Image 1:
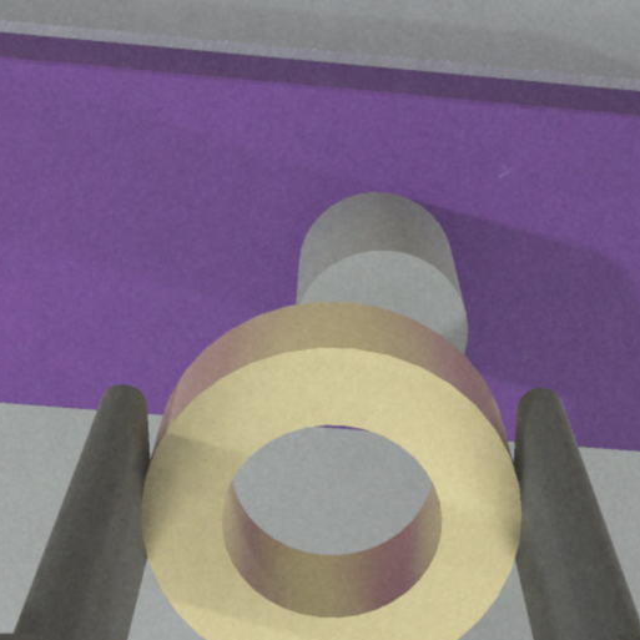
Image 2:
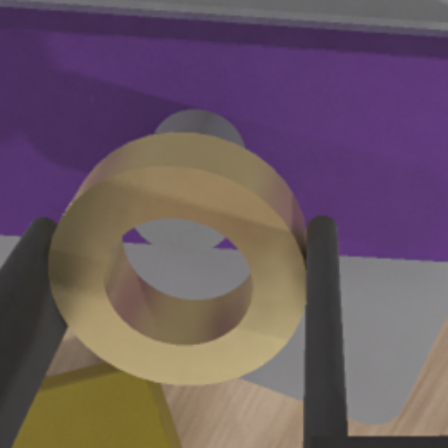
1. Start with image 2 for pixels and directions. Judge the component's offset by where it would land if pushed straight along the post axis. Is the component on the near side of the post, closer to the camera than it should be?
Yes
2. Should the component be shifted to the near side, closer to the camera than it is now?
No
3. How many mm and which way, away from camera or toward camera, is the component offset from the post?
8.1 mm toward the camera.
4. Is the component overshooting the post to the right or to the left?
right
